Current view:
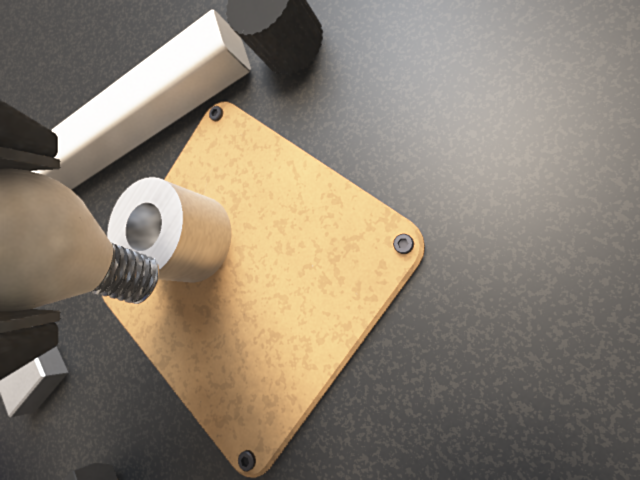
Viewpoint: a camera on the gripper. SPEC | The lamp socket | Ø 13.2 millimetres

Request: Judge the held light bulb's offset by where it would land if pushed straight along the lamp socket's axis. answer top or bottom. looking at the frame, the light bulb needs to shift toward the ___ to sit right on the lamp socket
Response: top
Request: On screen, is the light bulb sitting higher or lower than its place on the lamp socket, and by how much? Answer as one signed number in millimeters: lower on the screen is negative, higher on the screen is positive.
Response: -13.4 mm
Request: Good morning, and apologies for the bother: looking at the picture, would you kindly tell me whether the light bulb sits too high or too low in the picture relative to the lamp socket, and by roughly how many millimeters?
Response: Too low, by 13.4 mm
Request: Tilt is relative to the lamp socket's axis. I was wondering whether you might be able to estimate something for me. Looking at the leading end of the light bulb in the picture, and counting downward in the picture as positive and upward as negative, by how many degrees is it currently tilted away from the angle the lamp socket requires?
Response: +11°
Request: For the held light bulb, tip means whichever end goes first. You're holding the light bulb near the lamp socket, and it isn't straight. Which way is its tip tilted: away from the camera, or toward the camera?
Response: toward
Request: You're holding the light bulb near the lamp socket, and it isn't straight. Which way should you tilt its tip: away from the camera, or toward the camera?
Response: away
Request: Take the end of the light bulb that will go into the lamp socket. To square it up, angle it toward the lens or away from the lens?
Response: Away from the lens
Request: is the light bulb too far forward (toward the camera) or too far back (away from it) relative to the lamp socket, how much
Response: too far forward, 9.7 mm
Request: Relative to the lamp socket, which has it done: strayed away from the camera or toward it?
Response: toward
